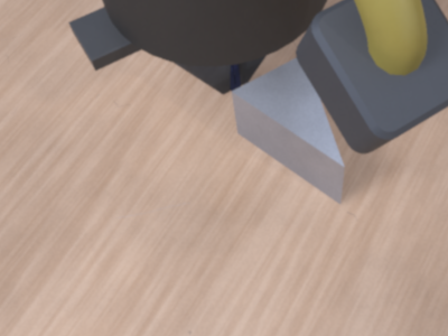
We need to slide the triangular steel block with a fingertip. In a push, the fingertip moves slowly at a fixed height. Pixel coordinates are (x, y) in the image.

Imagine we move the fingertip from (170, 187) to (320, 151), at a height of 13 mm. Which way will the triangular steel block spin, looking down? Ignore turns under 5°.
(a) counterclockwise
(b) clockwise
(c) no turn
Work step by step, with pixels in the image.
In the image, it goes mostly right.
The center of mass is at (292, 123).
The push's line passes below the center of mass.
Pushing right, below the center of mass, turns it counterclockwise.
Answer: a
